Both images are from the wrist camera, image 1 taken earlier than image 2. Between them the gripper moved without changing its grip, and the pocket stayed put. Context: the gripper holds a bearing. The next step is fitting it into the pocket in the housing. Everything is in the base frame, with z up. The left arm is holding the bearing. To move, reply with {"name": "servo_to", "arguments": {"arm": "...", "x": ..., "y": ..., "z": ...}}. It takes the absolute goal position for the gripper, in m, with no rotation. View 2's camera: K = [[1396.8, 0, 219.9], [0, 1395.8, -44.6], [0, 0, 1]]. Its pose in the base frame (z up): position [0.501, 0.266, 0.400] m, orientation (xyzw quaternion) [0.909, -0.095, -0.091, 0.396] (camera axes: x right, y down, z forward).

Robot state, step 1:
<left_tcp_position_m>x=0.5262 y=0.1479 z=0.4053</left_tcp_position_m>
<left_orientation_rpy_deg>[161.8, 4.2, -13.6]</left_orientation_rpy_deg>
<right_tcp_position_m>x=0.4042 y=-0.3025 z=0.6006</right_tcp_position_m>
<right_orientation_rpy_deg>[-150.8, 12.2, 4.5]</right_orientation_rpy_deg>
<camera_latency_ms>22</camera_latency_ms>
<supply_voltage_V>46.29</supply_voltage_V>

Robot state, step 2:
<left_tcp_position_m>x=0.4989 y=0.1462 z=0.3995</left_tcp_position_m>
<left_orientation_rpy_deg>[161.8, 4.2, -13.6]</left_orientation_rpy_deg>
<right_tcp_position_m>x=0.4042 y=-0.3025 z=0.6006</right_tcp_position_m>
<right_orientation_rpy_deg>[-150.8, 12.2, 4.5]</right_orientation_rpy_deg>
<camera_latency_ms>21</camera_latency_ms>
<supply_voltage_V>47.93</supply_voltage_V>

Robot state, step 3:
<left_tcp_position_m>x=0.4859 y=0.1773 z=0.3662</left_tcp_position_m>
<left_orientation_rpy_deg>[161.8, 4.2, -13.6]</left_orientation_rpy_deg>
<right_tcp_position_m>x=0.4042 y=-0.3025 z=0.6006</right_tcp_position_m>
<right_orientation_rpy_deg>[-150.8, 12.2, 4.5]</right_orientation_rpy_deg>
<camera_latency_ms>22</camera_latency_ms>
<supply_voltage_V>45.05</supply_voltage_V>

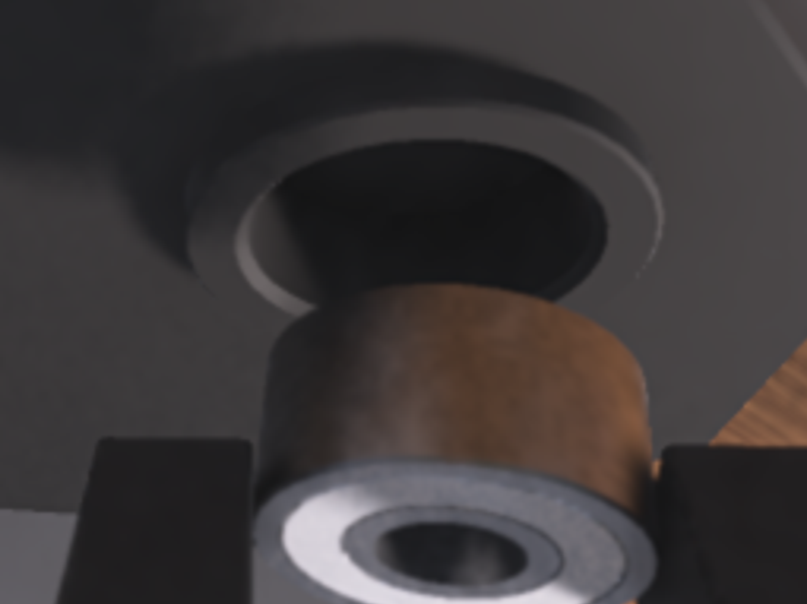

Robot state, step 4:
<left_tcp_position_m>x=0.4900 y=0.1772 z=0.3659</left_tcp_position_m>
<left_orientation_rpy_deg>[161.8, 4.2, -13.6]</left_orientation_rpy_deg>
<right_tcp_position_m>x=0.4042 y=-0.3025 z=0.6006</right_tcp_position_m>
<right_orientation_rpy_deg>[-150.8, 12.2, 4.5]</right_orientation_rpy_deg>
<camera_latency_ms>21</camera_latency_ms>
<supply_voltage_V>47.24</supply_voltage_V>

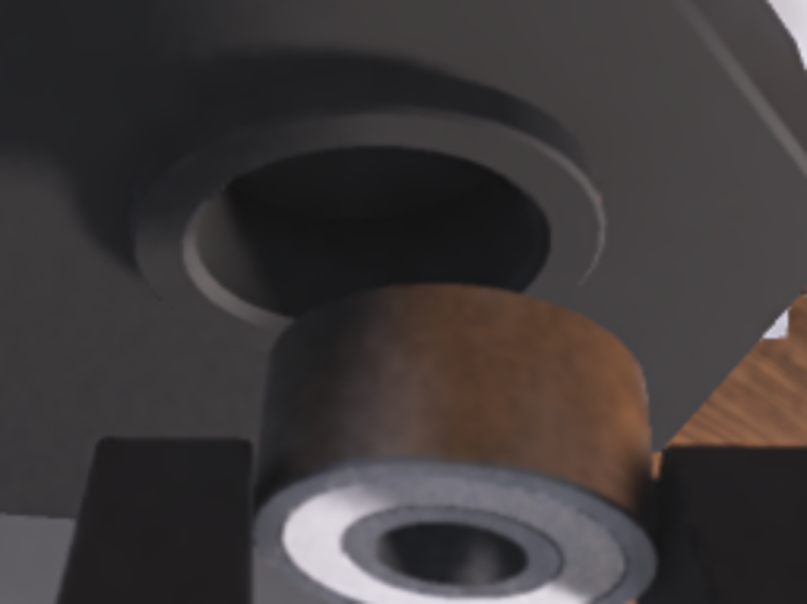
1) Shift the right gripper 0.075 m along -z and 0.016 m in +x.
{"name": "servo_to", "arguments": {"arm": "right", "x": 0.4202, "y": -0.3025, "z": 0.5256}}
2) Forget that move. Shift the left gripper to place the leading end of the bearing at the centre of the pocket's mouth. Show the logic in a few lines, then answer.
Now at x=0.4900 y=0.1772 z=0.3659
Move by x=-0.0066 y=-0.0029 z=-0.0122
x: 0.4900 - 0.0066 = 0.4834
y: 0.1772 - 0.0029 = 0.1743
z: 0.3659 - 0.0122 = 0.3537
So: {"name": "servo_to", "arguments": {"arm": "left", "x": 0.4834, "y": 0.1743, "z": 0.3537}}
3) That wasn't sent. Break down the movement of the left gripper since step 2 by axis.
x=-0.0089 y=0.0310 z=-0.0336
